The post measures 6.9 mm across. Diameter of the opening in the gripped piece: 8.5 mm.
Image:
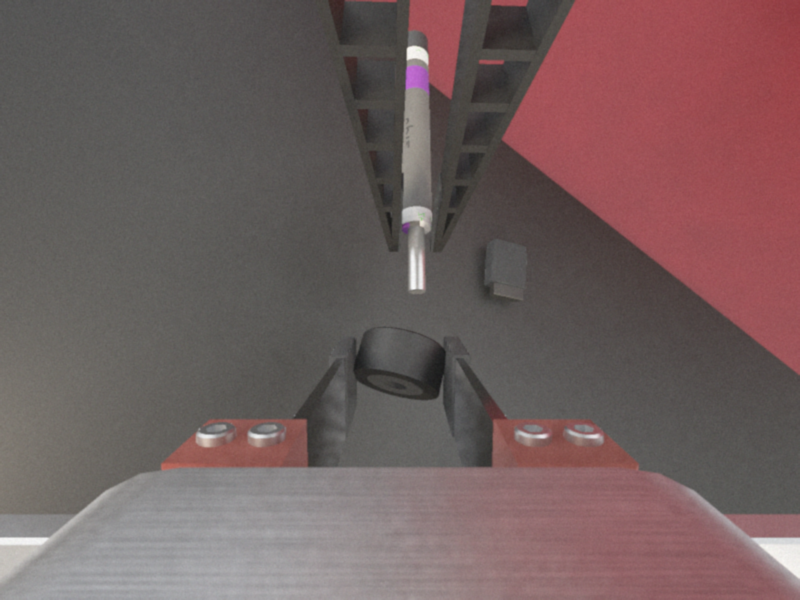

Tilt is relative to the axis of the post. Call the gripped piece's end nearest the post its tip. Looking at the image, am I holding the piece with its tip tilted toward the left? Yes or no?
No
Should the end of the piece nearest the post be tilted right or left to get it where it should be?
left
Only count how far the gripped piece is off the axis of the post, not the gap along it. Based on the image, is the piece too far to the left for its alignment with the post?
Yes
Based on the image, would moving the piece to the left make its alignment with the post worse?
Yes
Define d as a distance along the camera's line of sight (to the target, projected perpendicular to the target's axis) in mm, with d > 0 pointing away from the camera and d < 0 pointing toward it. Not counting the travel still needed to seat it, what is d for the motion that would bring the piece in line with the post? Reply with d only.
11.1
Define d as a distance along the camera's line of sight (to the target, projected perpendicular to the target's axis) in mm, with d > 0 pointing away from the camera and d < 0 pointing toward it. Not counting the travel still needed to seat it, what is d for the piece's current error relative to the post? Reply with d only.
-11.1
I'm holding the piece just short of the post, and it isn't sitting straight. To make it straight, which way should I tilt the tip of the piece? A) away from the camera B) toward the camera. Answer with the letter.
B
